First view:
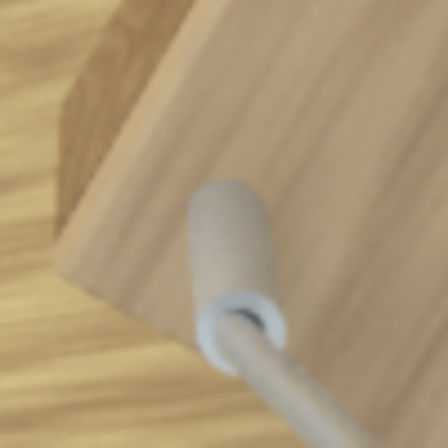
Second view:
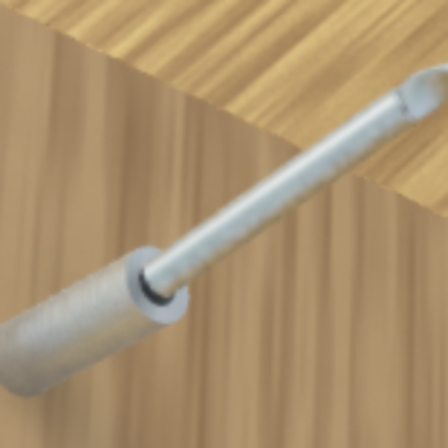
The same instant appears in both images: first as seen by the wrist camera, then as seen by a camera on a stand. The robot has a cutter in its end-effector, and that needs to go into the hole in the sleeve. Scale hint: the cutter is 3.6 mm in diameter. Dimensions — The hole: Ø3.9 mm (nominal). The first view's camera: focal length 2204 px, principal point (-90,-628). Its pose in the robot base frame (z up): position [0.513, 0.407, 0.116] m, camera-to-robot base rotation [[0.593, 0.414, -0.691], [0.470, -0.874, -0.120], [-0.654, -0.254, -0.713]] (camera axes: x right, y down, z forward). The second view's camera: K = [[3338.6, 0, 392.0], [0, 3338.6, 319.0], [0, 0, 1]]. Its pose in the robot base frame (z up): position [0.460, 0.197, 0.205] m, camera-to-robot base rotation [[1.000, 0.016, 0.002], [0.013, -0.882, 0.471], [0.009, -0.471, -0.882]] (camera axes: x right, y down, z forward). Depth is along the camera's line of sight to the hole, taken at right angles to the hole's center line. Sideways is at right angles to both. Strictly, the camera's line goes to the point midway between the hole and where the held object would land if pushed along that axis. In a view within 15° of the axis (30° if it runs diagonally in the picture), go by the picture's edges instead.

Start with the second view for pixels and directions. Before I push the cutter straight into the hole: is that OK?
Not yet. Swing the cutter's back end 6 deg down in the image and 19 deg towards the camera, pivoting on its leading end. Move the cutter 0.7 mm away from the camera. Then slide it straight in.
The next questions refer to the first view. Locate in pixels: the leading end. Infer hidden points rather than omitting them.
(231,334)
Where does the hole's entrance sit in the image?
(241,332)
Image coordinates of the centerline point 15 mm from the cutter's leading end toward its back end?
(304,405)
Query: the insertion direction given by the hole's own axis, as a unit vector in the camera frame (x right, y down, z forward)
[0.09, -0.09, 0.99]
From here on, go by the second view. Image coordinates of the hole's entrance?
(157,284)
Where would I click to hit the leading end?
(154,281)
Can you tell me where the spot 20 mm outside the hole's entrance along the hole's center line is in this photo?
(314,199)
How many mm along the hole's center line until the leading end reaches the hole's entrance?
0.6 mm
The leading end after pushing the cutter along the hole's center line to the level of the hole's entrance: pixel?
(150,284)
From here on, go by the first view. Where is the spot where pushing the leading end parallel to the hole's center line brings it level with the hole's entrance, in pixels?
(231,330)
